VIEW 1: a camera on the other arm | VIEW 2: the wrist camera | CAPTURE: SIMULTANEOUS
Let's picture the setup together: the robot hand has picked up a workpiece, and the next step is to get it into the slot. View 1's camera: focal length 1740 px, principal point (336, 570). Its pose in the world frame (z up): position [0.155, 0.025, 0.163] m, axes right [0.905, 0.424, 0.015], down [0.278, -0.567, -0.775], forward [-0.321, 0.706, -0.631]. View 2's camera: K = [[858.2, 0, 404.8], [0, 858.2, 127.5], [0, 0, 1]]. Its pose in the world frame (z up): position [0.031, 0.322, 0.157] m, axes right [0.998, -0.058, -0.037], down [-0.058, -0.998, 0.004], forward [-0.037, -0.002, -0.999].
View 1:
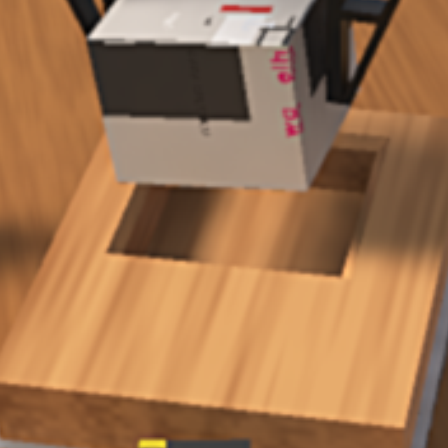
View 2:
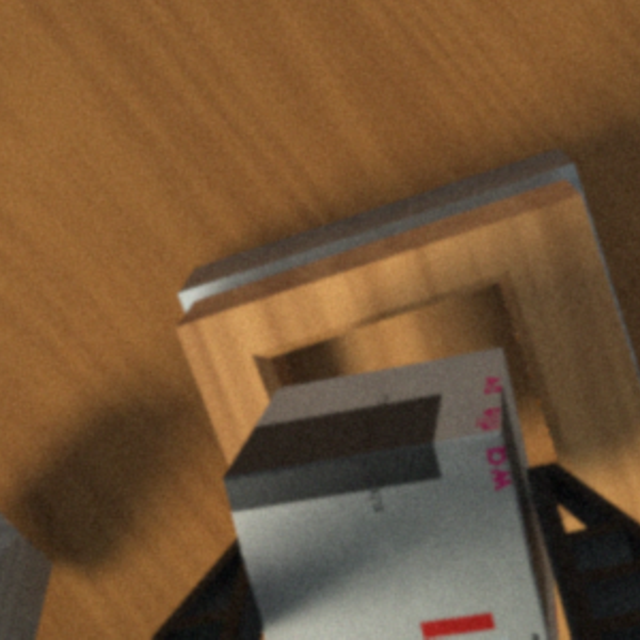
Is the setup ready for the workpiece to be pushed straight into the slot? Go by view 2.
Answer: Not yet. Tilt the workpiece's back end 7 degrees right, pivoting on its leading end. Roll it 5 degrees counterclockwise, as seen from its back end. Then push it straight in.
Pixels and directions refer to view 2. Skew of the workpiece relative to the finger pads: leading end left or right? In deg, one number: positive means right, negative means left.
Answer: 7
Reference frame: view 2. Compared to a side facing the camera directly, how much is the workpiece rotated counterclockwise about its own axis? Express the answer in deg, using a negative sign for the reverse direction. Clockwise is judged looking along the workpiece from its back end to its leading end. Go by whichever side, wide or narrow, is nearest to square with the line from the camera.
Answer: 24
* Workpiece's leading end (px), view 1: (241, 136)
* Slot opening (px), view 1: (252, 192)
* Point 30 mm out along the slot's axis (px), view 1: (244, 38)
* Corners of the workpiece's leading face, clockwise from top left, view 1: (182, 86), (360, 91), (307, 192), (117, 183)
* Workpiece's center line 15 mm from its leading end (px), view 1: (228, 55)
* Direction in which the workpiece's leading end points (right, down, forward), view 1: [0.11, 0.73, 0.68]
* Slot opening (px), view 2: (422, 434)
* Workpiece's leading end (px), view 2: (414, 475)
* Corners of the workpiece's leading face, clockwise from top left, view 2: (278, 387), (502, 346), (552, 564), (332, 596)
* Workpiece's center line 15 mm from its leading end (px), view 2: (402, 535)
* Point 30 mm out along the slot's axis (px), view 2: (428, 552)
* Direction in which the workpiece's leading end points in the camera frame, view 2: [0.12, -0.12, 0.99]
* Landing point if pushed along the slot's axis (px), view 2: (413, 437)
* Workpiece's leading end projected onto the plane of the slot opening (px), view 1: (244, 192)
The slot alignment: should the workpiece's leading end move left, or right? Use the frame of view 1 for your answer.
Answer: Right
